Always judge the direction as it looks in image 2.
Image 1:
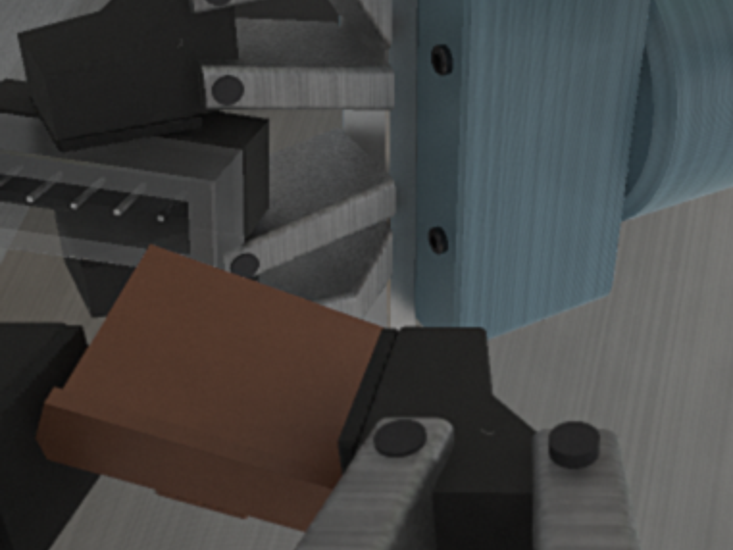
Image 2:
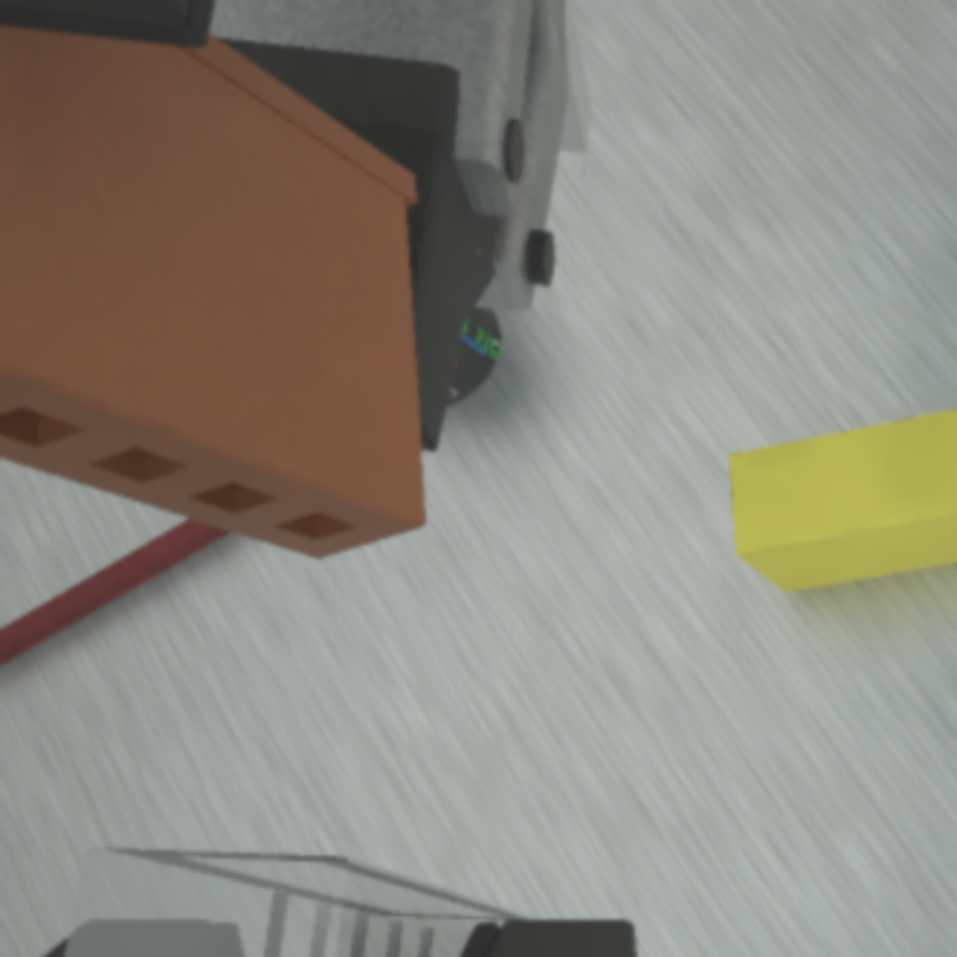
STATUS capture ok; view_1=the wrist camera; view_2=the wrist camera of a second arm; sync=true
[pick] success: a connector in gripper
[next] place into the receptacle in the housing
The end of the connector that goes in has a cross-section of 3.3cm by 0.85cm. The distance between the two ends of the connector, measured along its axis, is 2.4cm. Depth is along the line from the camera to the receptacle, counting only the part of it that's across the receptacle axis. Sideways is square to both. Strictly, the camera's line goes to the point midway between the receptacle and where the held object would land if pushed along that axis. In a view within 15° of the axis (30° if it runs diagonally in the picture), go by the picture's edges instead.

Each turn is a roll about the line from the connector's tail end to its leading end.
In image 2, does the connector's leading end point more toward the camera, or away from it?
toward

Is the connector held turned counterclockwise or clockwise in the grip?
counterclockwise
